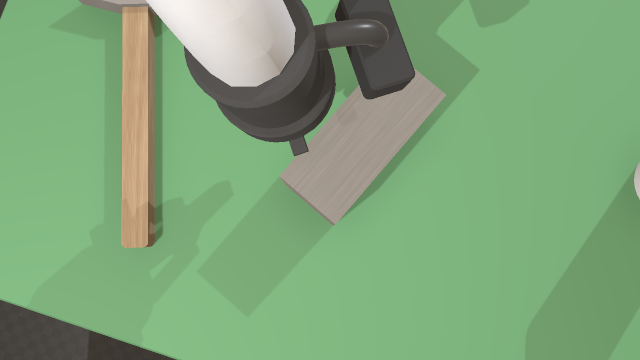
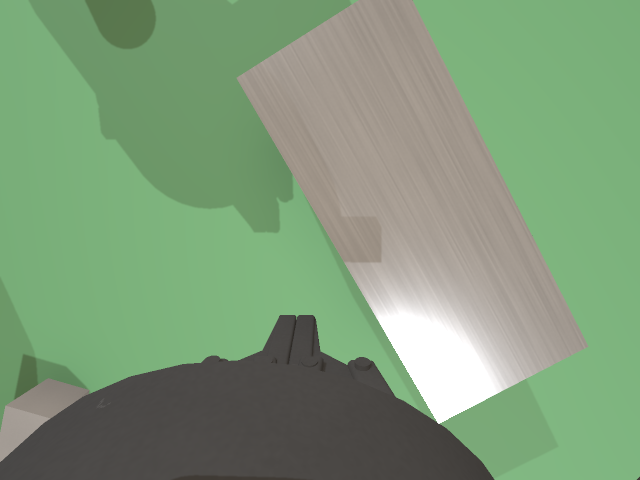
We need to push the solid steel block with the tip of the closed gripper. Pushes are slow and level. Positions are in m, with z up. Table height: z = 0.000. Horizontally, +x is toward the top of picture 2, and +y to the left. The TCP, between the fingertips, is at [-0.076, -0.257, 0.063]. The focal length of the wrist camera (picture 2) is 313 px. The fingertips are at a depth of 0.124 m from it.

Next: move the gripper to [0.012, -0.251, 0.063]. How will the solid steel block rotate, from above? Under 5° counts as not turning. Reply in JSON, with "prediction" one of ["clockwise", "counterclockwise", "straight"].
{"prediction": "clockwise"}
